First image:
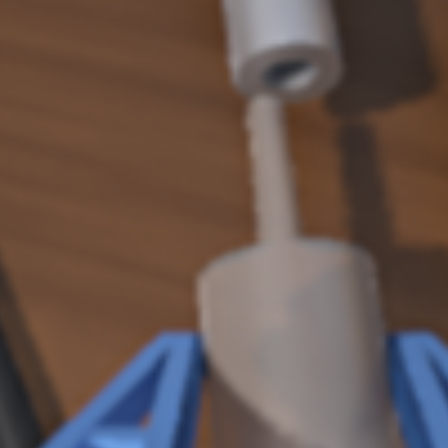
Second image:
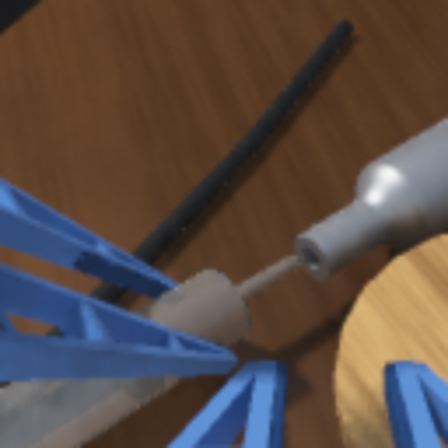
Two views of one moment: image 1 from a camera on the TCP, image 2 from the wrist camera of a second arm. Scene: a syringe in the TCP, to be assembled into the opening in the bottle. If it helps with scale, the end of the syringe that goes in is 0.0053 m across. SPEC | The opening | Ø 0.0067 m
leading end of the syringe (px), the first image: (264, 105)
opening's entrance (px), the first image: (288, 75)
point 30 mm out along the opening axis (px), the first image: (324, 302)
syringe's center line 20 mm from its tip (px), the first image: (283, 253)
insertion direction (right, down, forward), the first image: [-0.12, -0.90, 0.42]
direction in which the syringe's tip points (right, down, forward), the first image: [-0.11, -0.90, 0.42]
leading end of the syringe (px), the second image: (294, 261)
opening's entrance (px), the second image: (311, 258)
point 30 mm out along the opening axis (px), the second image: (221, 315)
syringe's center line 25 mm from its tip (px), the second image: (219, 308)
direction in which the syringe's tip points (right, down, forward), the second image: [0.75, -0.47, 0.48]
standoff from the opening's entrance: 3 mm
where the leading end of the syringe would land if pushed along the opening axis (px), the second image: (302, 257)
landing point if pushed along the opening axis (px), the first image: (262, 87)

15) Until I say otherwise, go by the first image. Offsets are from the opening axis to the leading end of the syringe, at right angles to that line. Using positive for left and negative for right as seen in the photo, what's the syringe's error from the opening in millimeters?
+3 mm

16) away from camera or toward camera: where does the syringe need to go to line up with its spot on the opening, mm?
toward camera, 2 mm
